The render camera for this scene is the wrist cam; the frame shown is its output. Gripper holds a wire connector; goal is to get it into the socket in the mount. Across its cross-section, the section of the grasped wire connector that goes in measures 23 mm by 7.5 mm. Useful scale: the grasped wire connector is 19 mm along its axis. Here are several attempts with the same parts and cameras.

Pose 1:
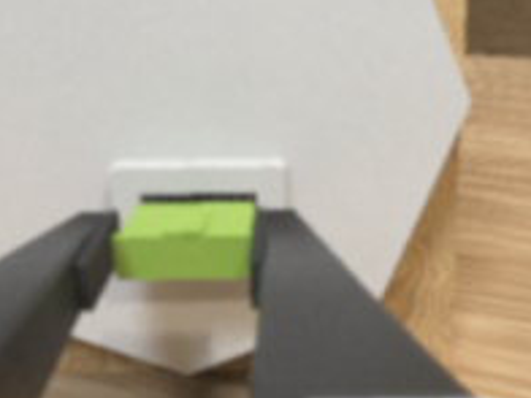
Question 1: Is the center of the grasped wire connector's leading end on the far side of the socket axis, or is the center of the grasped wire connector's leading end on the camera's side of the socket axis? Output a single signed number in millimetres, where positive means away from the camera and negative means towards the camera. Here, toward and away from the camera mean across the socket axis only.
0.0
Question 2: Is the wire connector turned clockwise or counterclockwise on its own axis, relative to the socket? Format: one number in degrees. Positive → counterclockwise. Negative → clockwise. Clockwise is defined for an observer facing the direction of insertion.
0
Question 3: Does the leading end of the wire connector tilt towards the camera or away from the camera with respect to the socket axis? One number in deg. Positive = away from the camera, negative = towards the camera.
0
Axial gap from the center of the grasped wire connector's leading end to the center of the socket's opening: 5.9 mm

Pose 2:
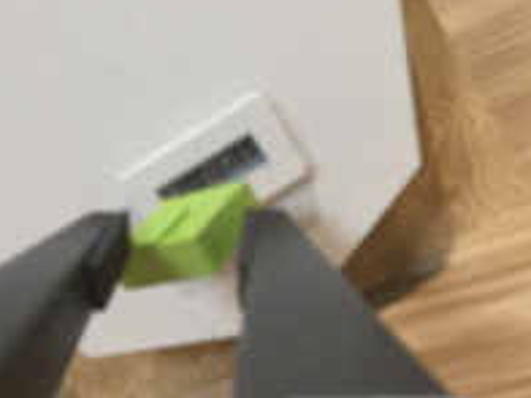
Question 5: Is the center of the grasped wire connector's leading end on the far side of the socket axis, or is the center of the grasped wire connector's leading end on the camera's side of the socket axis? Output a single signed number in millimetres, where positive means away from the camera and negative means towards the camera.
+1.9
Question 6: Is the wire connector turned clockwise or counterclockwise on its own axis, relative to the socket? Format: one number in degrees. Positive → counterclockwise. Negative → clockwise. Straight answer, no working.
-5
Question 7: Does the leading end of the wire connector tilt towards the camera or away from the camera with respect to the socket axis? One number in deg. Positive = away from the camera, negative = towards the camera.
-27
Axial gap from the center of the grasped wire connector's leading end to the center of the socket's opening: 11.8 mm
